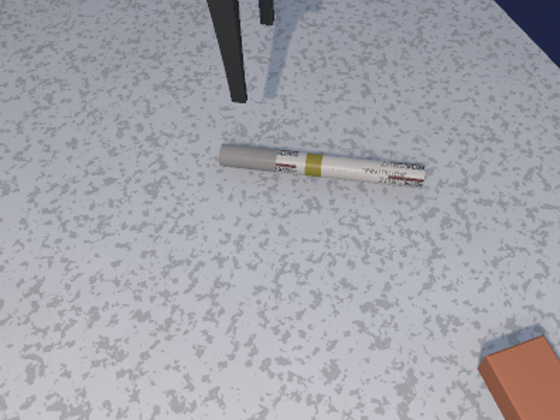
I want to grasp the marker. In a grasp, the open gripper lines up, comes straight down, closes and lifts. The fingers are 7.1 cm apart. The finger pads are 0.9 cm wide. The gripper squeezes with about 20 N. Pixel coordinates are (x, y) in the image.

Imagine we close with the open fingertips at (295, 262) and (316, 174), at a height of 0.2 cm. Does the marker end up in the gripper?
No.
